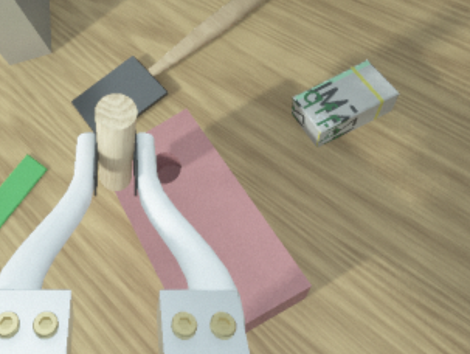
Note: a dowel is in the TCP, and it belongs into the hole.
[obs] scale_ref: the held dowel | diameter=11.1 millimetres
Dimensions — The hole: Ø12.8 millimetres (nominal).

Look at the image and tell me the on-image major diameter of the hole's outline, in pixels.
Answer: 34 px
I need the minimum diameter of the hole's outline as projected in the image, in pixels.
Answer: 31 px
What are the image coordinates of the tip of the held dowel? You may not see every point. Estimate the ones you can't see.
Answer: [115, 176]
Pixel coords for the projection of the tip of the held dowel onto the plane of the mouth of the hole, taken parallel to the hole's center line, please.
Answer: [126, 189]
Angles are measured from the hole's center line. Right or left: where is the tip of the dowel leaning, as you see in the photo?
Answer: left
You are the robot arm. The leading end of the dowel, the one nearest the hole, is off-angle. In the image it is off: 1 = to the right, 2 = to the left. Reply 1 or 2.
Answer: 2
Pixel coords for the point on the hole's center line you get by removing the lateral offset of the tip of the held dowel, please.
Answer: [156, 153]
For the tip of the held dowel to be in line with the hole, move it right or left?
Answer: Right
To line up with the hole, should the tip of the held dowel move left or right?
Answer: Right
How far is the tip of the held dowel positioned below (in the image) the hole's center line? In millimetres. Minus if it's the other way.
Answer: 7
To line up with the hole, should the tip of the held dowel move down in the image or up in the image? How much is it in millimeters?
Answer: Up, 7 mm
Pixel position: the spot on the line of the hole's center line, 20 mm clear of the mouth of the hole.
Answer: [152, 145]
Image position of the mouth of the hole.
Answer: [164, 168]
